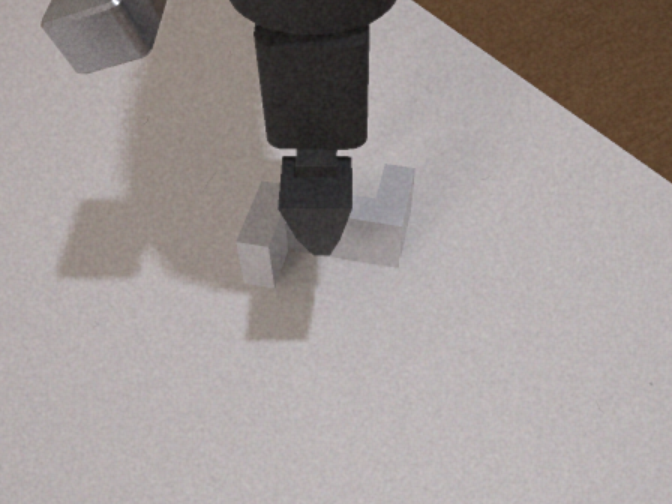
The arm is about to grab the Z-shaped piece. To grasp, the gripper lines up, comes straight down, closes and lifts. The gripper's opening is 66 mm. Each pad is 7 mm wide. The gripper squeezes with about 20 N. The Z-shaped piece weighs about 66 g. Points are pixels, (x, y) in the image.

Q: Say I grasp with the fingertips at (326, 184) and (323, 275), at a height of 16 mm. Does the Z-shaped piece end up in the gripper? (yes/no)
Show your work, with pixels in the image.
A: Way in: clear.
The fingers overlap it by 17 mm from their tips.
Width at the pads: 19 mm
Once gripped, the pads press on it head-on.
Weight: about 66 g
Center of mass: (330, 224), 3 mm horizontally from the middle of where it's gripped
The pads can hold that.
Answer: yes
